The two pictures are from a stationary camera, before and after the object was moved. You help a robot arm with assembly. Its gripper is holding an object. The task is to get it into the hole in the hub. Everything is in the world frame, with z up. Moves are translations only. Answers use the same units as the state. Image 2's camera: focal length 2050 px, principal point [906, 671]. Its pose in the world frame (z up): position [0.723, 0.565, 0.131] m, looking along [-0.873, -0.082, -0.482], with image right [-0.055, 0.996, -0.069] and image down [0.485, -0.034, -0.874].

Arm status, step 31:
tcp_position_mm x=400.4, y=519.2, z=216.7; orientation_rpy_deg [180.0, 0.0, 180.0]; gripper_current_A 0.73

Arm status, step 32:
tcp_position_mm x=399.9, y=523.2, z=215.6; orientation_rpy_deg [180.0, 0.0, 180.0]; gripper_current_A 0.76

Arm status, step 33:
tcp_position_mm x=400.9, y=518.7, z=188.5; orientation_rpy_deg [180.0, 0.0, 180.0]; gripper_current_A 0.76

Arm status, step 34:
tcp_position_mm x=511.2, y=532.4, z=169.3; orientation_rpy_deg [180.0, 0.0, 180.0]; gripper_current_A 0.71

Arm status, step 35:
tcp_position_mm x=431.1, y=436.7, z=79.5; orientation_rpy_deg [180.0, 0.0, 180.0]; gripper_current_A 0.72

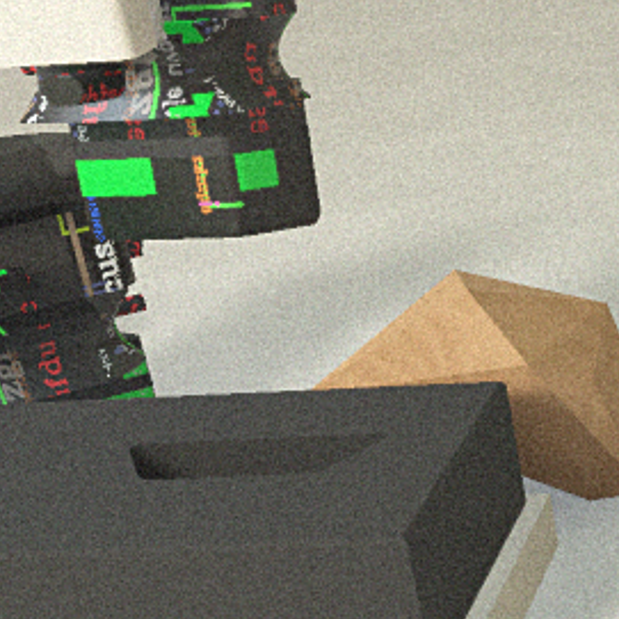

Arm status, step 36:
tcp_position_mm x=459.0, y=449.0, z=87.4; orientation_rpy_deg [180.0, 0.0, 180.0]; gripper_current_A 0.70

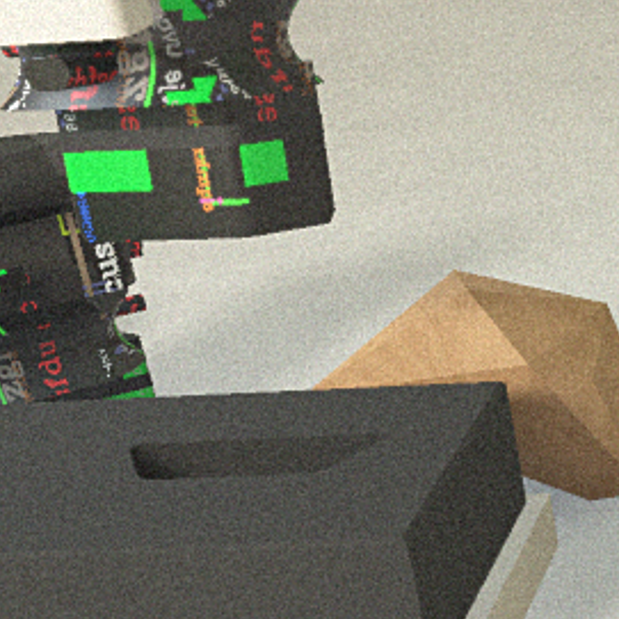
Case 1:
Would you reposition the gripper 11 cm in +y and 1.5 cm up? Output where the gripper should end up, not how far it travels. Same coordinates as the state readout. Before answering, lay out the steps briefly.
Now at x=459.0, y=449.0, z=87.4
Move by x=0.0, y=110.0, z=15.0
x: 459.0 + 0.0 = 459.0
y: 449.0 + 110.0 = 559.0
z: 87.4 + 15.0 = 102.4
Final answer: x=459.0, y=559.0, z=102.4

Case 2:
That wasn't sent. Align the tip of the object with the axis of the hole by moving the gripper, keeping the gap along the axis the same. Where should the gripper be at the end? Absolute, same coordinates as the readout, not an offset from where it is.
x=461.5, y=450.1, z=87.4
